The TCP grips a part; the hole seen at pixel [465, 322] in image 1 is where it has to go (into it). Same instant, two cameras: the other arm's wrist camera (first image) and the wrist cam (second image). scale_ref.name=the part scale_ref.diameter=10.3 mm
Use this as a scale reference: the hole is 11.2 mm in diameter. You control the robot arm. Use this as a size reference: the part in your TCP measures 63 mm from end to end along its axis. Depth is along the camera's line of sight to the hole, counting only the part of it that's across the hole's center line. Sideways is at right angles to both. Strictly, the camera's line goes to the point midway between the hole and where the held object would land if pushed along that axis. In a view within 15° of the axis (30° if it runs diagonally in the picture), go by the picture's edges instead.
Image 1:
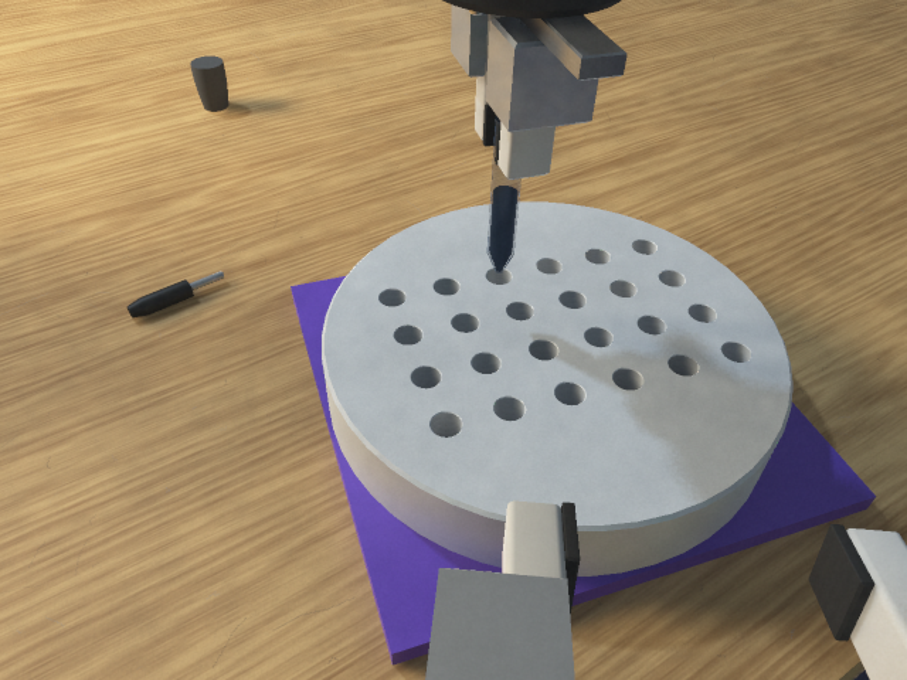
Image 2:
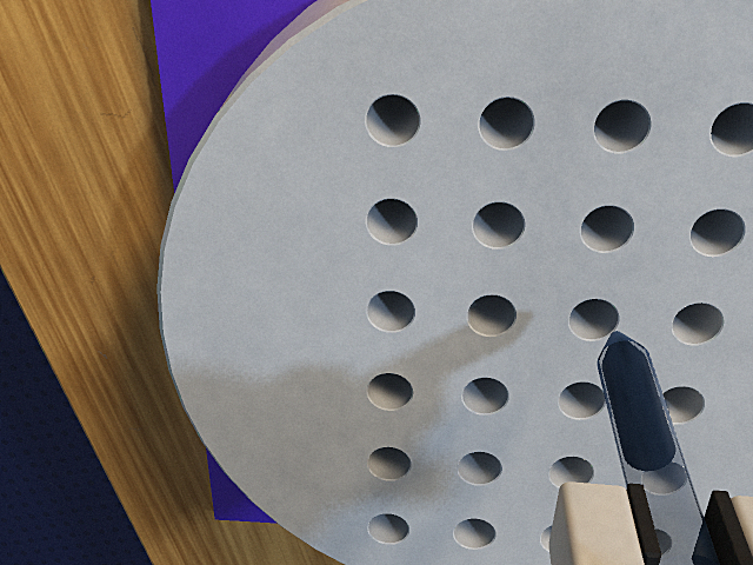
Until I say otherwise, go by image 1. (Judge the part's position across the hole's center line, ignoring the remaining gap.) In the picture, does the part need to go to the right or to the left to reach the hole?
It needs to go to the left.

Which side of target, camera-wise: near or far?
Far.

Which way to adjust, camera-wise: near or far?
Near.

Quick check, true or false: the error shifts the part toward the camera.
False
